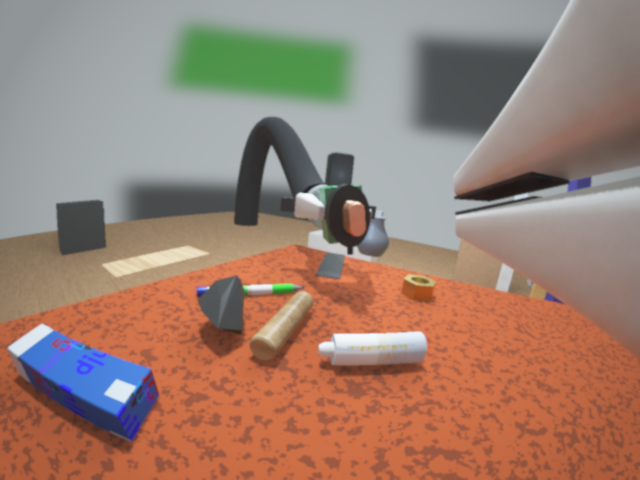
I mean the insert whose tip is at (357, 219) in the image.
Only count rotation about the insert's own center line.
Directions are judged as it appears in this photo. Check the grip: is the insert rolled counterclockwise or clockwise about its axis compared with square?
counterclockwise
